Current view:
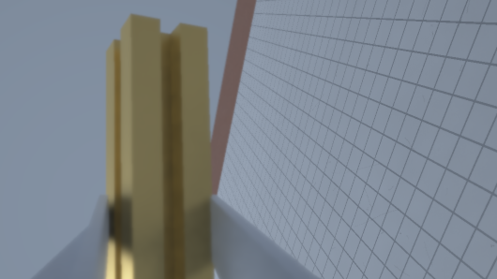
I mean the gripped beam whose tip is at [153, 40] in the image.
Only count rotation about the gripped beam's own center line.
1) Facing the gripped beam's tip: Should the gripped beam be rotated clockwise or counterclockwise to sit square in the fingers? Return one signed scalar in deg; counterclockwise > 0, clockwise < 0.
-19.0
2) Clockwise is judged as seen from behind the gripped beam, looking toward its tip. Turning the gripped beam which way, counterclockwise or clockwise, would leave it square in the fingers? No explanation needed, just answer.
counterclockwise
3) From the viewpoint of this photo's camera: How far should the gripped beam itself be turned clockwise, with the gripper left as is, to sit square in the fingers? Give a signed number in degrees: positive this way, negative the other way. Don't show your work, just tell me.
-19.0
